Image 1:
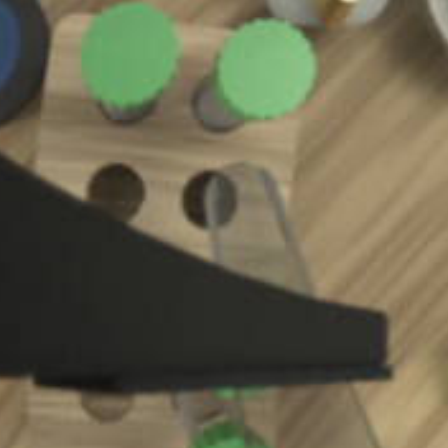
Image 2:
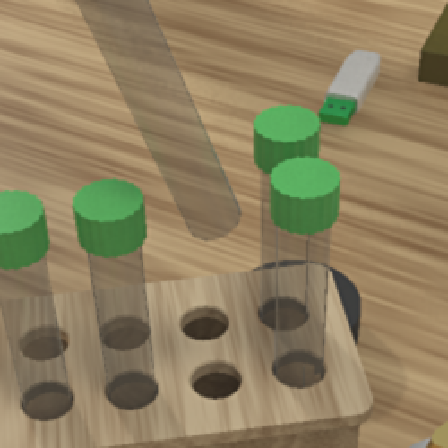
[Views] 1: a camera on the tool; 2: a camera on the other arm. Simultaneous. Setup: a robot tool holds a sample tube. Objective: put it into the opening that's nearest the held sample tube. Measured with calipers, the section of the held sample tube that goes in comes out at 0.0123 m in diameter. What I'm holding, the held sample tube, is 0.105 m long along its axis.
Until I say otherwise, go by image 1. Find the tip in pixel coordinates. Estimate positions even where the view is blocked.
[241, 196]

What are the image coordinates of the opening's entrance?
[211, 200]

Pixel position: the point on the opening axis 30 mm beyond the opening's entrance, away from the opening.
[227, 204]

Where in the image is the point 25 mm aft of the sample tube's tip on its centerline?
[256, 258]

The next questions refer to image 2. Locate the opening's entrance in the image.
[216, 379]

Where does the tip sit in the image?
[216, 223]

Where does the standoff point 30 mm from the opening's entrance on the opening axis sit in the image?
[211, 289]

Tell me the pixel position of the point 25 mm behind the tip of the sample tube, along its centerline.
[174, 133]

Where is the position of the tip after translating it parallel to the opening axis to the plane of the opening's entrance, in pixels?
[222, 378]

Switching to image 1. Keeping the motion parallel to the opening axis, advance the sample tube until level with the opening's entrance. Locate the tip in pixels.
[211, 192]

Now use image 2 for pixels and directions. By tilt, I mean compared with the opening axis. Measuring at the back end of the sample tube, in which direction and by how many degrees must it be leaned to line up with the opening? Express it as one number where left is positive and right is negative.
-18°

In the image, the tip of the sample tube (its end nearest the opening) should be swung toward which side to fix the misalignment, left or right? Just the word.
left

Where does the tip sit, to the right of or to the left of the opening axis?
Right

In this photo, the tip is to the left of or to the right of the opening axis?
Right

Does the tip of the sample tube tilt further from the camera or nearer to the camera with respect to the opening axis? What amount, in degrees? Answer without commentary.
1° further
